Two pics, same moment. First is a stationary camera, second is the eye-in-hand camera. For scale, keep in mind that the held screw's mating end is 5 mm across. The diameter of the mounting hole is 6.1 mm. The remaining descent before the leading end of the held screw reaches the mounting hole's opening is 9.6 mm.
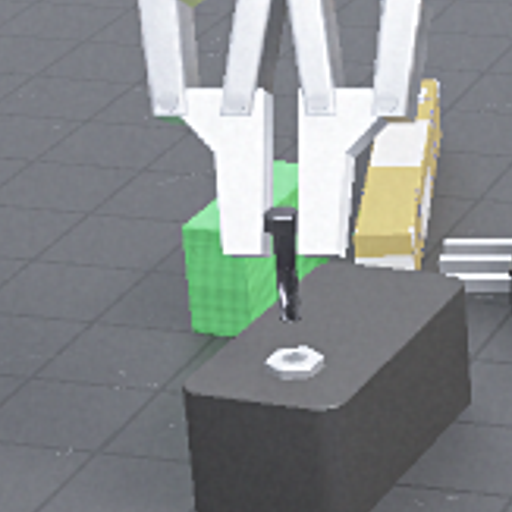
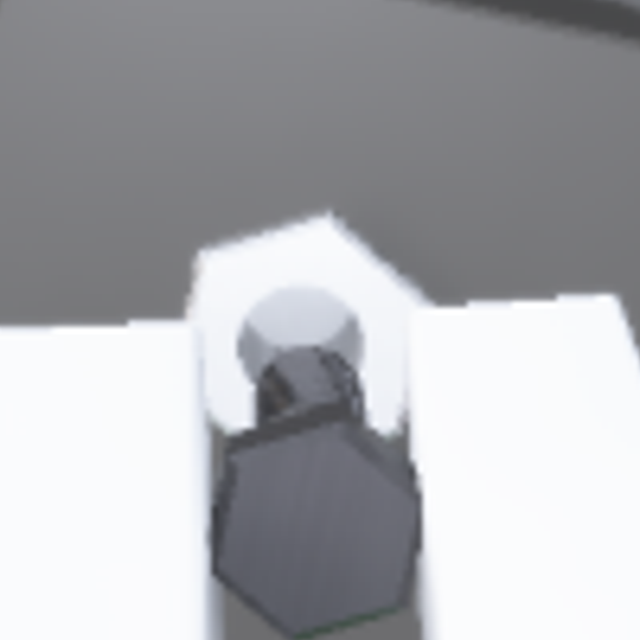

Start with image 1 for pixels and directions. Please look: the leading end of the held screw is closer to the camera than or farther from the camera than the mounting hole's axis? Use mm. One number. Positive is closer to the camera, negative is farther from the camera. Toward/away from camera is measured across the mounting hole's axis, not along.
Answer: -0.5

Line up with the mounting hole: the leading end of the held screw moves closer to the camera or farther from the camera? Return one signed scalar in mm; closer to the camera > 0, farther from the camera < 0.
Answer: 0.5
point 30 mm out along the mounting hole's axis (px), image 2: (312, 489)
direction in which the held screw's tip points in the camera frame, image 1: [0.00, 0.91, 0.42]
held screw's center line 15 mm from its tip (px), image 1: (285, 256)
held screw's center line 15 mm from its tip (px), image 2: (313, 471)
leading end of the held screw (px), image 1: (290, 318)
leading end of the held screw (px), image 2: (308, 396)
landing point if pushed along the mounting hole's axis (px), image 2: (305, 356)
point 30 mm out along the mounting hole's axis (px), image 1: (283, 235)

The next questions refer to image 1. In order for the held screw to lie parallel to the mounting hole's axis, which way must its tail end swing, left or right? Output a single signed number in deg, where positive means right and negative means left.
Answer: -0.2
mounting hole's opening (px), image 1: (294, 357)
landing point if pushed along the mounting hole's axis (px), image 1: (293, 357)
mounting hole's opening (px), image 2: (301, 346)
